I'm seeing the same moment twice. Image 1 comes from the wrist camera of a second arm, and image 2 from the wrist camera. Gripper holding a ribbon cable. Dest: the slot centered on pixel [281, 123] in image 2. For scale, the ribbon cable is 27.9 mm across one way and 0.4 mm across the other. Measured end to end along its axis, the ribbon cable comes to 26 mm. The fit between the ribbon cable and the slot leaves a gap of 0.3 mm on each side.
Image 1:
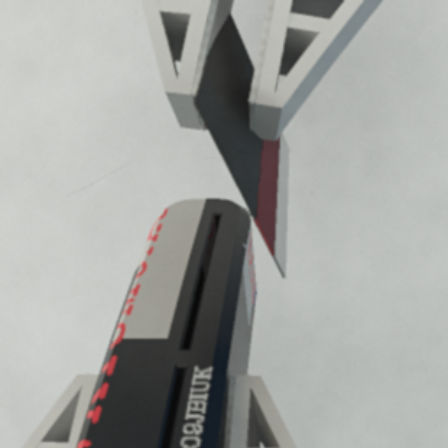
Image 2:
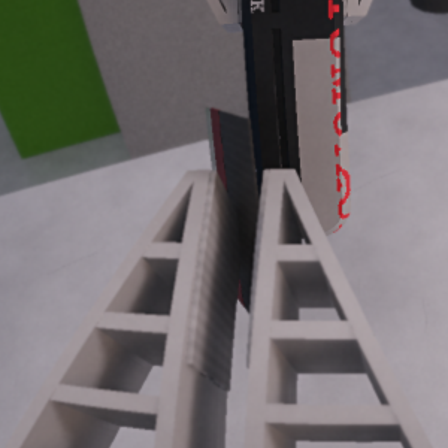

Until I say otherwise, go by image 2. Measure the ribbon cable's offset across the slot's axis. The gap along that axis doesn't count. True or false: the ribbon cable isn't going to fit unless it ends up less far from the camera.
True

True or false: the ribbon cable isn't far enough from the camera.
False

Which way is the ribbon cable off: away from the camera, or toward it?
away

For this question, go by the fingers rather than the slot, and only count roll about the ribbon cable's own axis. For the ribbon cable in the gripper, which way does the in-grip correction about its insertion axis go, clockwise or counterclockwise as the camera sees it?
clockwise

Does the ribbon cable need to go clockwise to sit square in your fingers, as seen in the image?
Yes

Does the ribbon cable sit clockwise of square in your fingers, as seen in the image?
No

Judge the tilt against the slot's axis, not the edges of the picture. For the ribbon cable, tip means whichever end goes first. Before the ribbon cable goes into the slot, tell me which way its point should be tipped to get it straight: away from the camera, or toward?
Toward

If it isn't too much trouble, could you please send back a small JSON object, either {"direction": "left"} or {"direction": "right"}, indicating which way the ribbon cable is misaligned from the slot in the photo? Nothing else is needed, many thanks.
{"direction": "left"}

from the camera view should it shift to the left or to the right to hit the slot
to the right

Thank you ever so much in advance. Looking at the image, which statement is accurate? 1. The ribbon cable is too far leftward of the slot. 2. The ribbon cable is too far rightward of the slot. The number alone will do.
1

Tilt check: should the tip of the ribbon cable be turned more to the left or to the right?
right

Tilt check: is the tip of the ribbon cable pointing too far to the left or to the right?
left

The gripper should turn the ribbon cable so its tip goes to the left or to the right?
So the tip goes to the right.
